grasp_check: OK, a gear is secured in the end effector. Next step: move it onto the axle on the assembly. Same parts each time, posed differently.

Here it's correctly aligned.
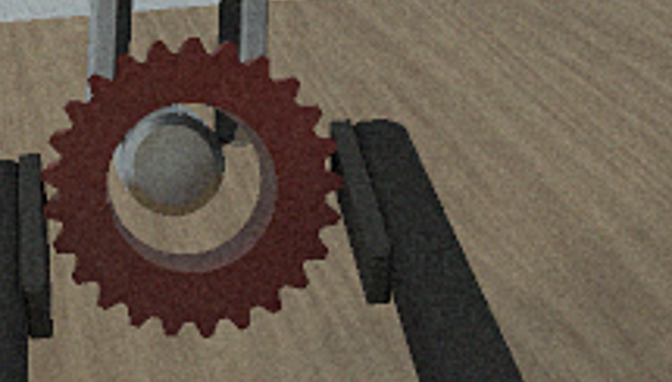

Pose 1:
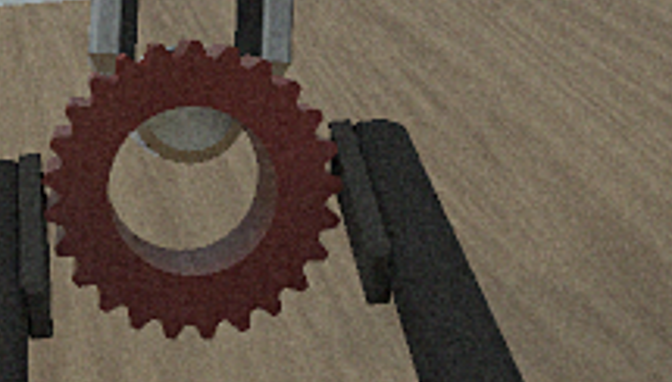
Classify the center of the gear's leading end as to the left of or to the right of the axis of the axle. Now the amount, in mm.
left, 1.1 mm
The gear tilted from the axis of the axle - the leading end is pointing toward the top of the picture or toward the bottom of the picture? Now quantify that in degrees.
up, 3°
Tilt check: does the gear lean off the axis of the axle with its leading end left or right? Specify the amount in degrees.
left, 1°
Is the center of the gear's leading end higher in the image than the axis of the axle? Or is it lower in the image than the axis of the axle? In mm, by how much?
lower, 7.3 mm
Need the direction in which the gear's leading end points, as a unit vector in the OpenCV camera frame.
[0.02, -0.05, 1.00]
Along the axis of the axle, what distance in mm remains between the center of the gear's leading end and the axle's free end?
Unclear from nearly end-on: roughly 0 to 17 mm. A side view would settle it.

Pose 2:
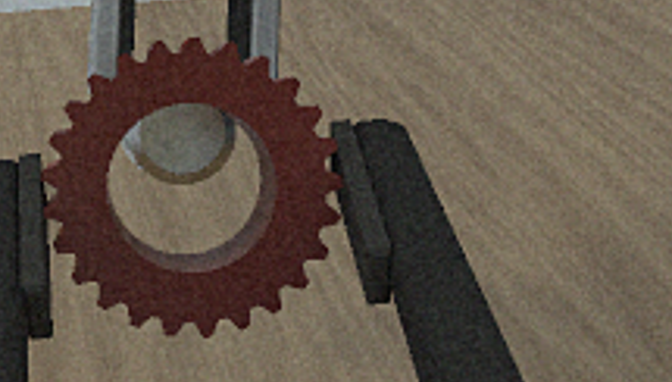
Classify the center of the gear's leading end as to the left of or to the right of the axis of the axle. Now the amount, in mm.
left, 0.6 mm
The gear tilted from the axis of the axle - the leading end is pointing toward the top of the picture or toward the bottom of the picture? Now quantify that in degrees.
0°
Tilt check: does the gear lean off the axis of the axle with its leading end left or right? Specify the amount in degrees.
0°
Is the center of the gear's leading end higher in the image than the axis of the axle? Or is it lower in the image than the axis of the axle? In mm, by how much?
lower, 4.6 mm
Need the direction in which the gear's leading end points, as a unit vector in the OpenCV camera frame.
[0.04, -0.01, 1.00]
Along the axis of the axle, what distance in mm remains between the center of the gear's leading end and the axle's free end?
Unclear from nearly end-on: roughly 11 to 30 mm. A side view would settle it.
